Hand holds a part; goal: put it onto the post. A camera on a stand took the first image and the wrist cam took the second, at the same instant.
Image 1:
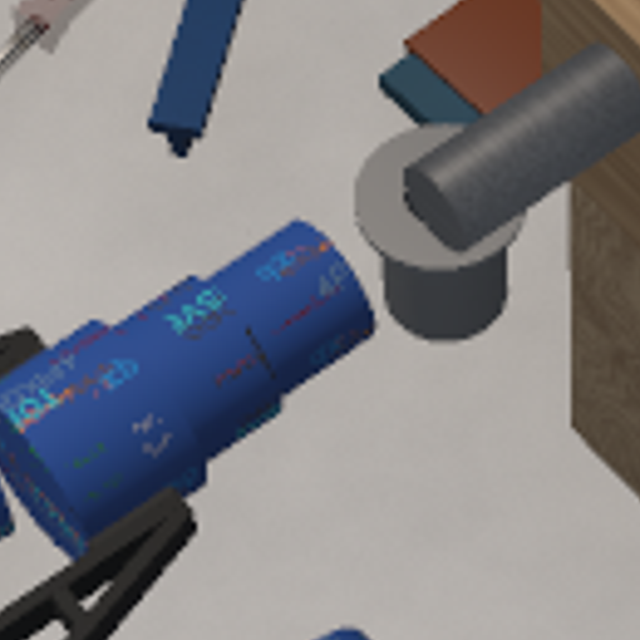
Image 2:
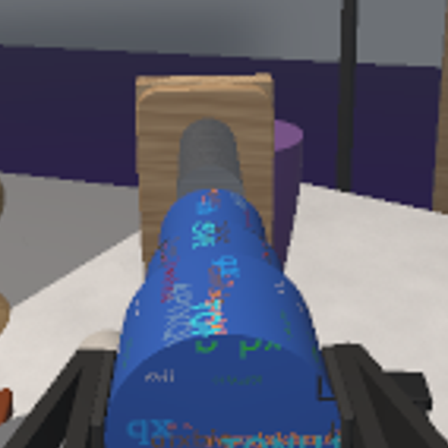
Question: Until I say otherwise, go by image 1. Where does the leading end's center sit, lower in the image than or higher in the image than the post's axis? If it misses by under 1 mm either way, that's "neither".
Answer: neither
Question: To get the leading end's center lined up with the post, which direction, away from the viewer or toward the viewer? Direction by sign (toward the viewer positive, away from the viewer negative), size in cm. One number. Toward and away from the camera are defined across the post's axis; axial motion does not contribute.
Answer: 0.0
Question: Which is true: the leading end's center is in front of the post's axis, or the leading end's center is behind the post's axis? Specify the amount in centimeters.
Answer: 0.0 cm
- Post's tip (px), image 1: (434, 210)
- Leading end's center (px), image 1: (333, 278)
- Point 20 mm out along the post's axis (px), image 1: (334, 277)
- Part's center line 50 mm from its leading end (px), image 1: (73, 453)
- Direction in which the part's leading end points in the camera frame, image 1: [0.76, -0.54, 0.35]
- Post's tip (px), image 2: (210, 198)
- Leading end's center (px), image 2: (212, 236)
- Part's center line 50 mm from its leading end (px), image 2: (220, 396)
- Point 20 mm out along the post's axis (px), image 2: (212, 236)
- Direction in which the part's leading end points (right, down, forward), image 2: [-0.01, -0.25, 0.97]
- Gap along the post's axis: 2.0 cm
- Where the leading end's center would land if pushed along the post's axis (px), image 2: (210, 198)
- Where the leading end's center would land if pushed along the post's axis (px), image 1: (434, 210)
